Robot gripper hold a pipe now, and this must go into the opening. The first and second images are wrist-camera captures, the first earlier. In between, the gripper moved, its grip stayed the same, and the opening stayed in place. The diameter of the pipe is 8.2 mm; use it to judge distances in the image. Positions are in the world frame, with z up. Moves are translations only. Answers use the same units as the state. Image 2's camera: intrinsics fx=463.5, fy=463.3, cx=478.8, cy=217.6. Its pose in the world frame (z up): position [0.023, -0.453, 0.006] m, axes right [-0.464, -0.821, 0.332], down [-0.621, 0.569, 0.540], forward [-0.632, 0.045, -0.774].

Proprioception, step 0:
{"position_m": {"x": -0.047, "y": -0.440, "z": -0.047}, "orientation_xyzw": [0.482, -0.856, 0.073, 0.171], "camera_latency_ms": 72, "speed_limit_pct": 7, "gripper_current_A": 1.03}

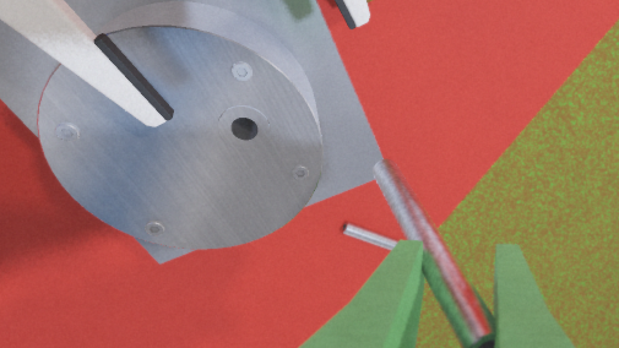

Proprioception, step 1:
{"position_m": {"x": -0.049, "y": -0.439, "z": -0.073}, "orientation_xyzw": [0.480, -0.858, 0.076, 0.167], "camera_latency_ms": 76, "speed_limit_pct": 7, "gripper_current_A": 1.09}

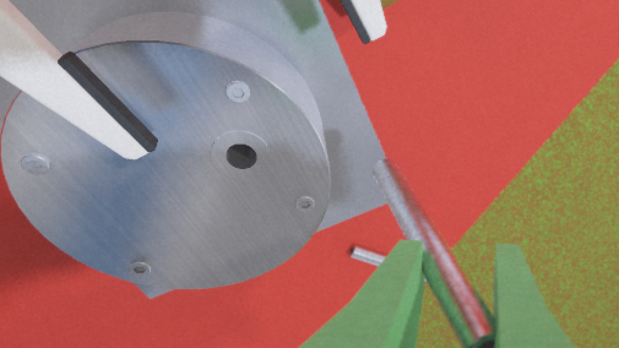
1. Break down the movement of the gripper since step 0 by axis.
{"x": -0.002, "y": 0.001, "z": -0.026}
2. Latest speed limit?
7%
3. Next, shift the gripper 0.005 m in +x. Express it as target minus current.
{"x": 0.005, "y": 0.000, "z": 0.000}
